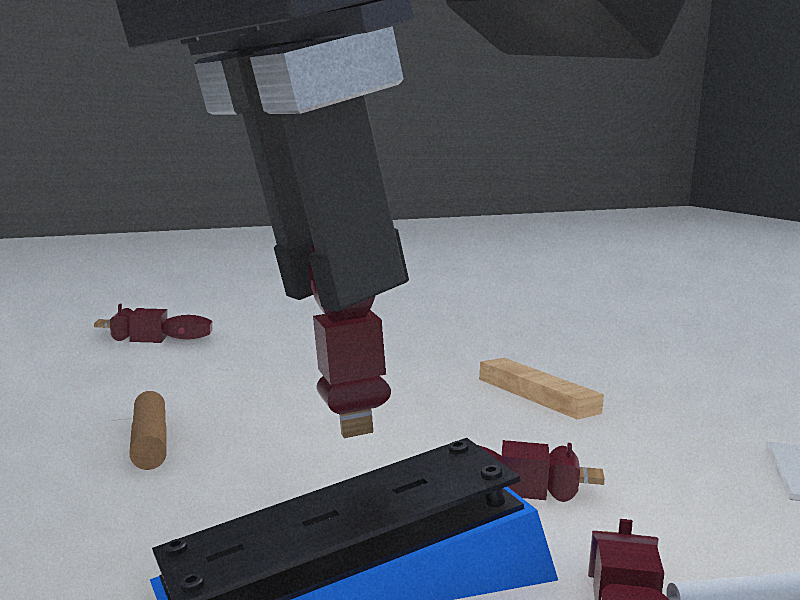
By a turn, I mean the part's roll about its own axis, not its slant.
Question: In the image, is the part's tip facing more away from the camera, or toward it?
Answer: away
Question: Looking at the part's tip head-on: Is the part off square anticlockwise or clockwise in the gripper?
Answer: anticlockwise
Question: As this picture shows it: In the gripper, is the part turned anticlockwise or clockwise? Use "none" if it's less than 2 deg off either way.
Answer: clockwise
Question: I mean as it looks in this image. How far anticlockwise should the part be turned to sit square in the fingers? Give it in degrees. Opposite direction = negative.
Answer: 16
